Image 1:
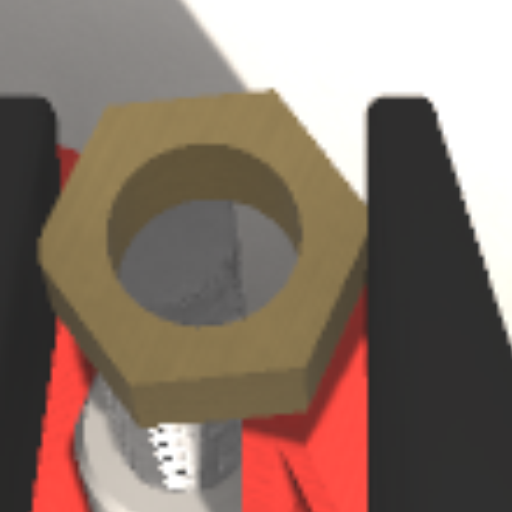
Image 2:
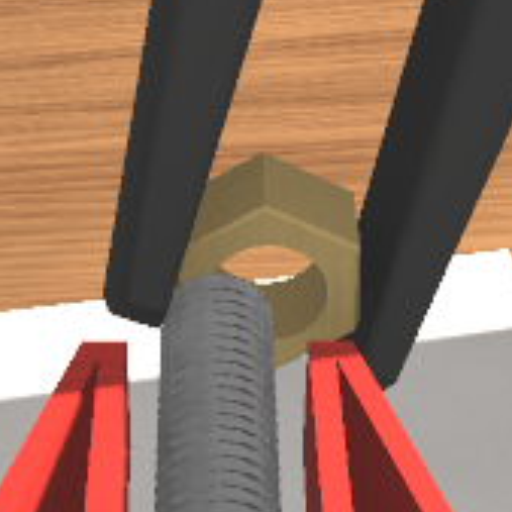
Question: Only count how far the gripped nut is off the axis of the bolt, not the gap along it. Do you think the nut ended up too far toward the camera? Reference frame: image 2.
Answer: Yes
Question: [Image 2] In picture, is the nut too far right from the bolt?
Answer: Yes
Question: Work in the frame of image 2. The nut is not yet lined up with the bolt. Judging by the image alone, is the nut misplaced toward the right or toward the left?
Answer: Toward the right
